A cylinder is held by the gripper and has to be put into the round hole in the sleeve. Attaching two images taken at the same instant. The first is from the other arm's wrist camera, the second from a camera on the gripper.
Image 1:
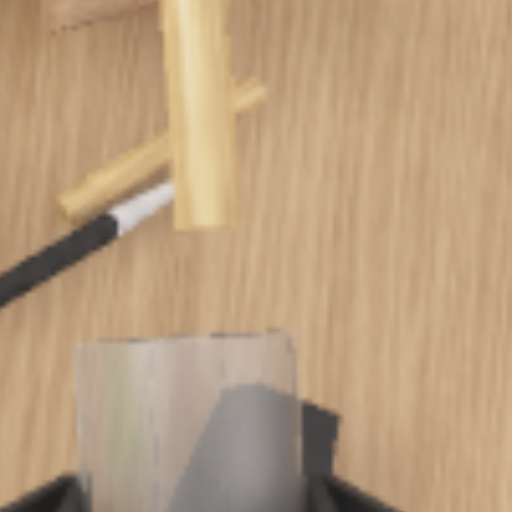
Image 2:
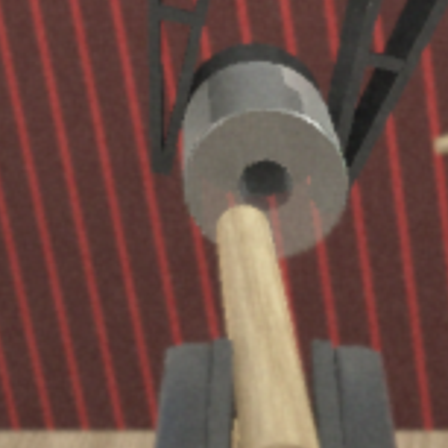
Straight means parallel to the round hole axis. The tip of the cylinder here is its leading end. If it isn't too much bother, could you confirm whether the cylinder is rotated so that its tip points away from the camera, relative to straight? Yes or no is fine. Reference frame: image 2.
Yes
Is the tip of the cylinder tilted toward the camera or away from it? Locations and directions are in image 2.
away
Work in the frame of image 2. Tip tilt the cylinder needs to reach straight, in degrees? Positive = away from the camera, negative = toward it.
-2°
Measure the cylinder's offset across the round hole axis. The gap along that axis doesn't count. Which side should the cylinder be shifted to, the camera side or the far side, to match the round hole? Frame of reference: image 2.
The camera side, 1.1 mm.
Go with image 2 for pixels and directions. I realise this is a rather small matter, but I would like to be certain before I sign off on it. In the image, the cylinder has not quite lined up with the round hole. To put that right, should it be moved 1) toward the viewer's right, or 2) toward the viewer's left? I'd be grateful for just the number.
1
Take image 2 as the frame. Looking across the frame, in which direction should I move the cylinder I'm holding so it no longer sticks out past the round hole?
To the right.
